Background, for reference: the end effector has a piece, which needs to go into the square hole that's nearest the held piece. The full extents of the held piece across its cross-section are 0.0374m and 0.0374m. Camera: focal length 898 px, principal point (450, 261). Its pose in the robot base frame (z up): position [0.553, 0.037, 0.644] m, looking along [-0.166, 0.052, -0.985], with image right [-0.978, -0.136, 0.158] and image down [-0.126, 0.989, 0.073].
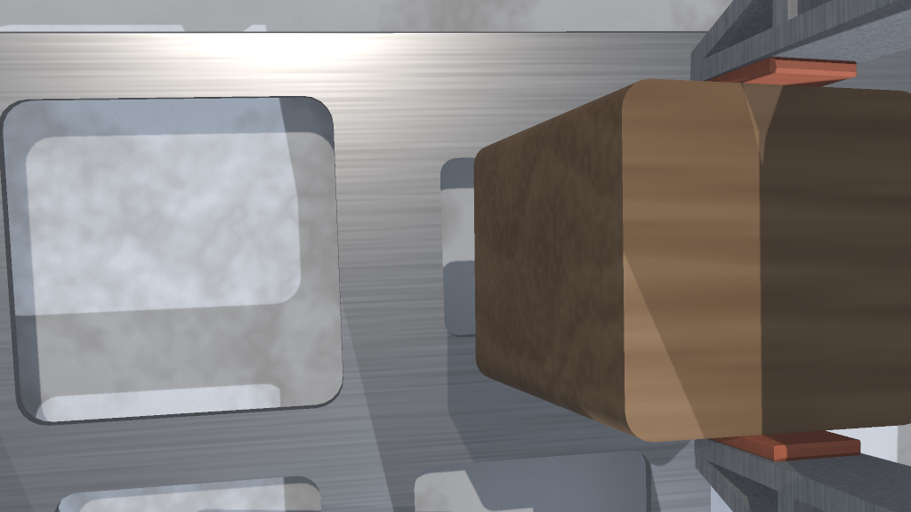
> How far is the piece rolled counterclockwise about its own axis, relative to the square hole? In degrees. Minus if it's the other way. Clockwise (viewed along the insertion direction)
-2
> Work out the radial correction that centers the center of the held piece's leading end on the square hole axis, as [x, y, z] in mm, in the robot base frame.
[-1.8, -0.3, 0.0]
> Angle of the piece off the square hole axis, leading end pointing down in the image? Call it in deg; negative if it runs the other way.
+4
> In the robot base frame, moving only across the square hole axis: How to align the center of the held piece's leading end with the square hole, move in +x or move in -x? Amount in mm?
-x, 1.8 mm
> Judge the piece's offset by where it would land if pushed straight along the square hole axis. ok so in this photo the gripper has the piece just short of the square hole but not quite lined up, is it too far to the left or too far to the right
too far to the left
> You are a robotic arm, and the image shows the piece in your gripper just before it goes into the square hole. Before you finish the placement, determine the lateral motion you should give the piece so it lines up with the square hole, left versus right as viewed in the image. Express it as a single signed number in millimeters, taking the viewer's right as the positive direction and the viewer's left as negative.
+1.8 mm
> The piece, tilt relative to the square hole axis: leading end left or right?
Left
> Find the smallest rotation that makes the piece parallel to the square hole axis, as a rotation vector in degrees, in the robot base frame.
[-5, 5, 0]
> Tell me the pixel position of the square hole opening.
(530, 245)
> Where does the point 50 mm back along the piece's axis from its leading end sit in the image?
(766, 259)
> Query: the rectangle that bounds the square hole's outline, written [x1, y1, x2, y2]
[439, 154, 616, 338]
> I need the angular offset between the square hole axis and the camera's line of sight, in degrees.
15 degrees
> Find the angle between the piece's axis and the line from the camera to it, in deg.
24 degrees
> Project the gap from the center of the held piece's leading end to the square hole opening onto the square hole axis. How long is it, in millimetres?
Hard to tell from nearly end-on: about 36 to 57 mm. A side view would settle it.
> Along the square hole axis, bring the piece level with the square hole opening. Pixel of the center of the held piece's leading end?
(521, 246)
